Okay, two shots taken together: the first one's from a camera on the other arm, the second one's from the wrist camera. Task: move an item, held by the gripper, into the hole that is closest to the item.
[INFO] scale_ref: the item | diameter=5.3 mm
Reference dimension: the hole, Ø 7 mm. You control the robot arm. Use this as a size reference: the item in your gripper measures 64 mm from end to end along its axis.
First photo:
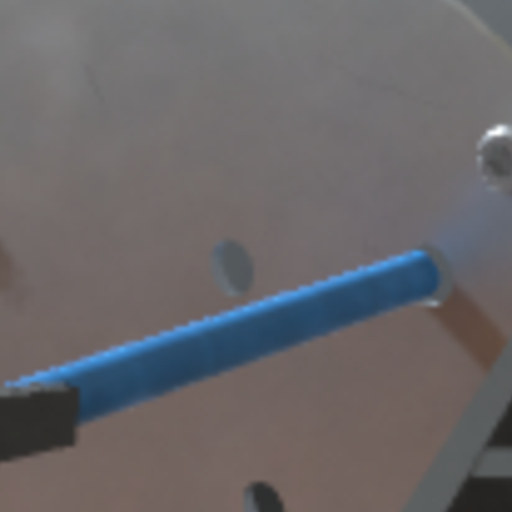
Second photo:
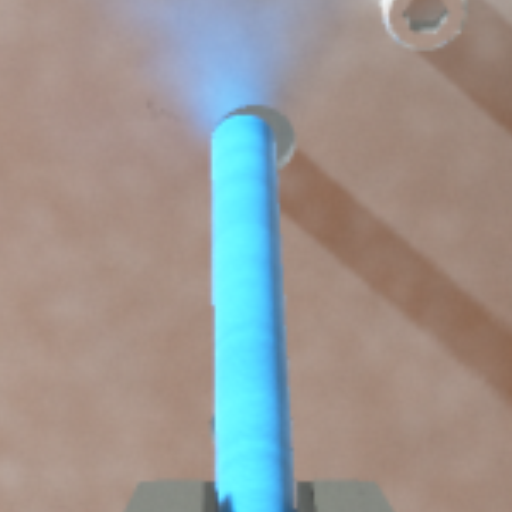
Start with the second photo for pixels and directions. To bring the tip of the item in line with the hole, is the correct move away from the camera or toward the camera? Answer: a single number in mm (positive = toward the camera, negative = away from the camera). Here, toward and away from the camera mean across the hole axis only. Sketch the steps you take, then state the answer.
The second photo: tip at x=243, y=143, hole at x=253, y=142
The first photo: tip at x=420, y=275, hole at x=427, y=275
Let g be the gap along the axis, d the offset away from the second photo's camera, and s the offset to the right in the second photo
s ≈ -0.8 mm
In the second photo it looks 0.0 mm out along the axis: 0.49 g + 0.87 d = 0.0
In the first photo it looks 0.7 mm out along the axis: 0.67 g + 0.17 d - 0.73 s = 0.7
Solving: g = 0.2 mm, d = -0.1 mm
So: -0.1
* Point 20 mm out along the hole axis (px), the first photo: x=297, y=320
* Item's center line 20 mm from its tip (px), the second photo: x=248, y=270
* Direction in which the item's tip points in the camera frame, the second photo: [0.00, -0.61, 0.79]
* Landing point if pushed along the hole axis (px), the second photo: x=243, y=142
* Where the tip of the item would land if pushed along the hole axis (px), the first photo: x=421, y=274
